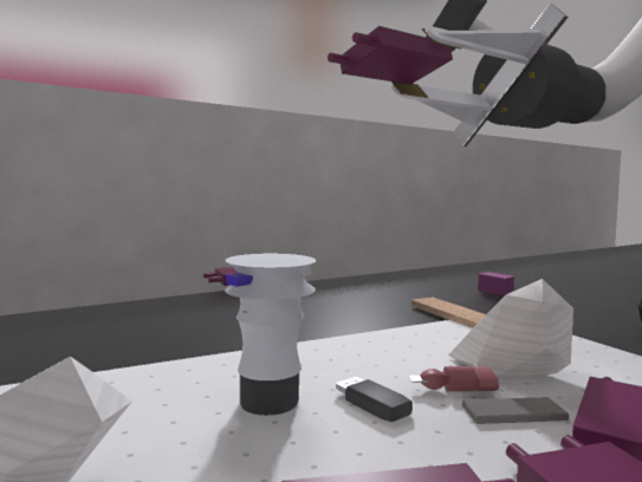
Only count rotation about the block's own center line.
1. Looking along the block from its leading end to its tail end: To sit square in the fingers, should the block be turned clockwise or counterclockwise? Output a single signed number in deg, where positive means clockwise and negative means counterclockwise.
-29.3

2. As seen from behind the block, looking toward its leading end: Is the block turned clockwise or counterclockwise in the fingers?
counterclockwise

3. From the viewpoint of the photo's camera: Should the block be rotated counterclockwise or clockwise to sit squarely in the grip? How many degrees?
counterclockwise, 29.3 degrees

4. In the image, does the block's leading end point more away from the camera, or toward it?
toward

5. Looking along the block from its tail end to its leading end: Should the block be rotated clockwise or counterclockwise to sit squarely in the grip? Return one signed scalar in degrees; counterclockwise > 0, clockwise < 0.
-29.3
